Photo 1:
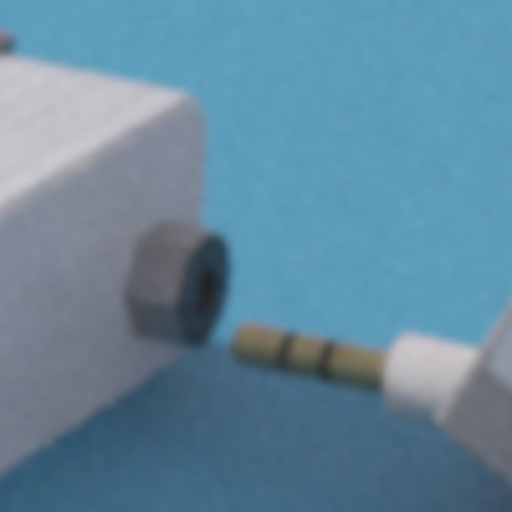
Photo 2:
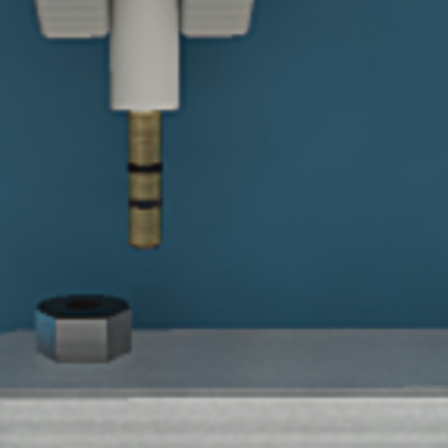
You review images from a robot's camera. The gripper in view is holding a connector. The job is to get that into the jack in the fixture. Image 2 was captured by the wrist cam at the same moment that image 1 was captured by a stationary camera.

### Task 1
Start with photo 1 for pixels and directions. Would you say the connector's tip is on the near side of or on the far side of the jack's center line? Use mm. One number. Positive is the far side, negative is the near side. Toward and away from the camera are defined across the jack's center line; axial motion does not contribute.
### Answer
-5.5

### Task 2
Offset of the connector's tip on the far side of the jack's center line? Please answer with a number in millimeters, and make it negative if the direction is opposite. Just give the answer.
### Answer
-5.5

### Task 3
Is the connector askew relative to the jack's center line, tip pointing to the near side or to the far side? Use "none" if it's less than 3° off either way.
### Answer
none

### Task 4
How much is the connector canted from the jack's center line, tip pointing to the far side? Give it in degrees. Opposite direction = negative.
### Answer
0
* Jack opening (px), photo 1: (206, 290)
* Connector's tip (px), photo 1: (237, 341)
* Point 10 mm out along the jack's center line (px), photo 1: (320, 314)
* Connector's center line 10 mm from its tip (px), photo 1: (354, 366)
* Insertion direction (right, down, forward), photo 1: [-0.96, -0.22, 0.18]
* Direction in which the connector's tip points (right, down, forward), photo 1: [-0.96, -0.22, 0.18]
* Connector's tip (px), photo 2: (145, 247)
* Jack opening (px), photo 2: (83, 305)
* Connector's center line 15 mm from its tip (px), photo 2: (144, 97)
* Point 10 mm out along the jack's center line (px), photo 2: (81, 208)
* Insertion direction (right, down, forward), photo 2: [0.01, 0.96, 0.29]
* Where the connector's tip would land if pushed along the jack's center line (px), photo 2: (145, 302)
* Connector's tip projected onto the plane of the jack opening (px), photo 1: (170, 327)

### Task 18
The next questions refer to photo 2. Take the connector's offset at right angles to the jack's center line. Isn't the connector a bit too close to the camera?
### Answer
No

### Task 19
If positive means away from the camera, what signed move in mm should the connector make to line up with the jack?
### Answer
-1.1 mm
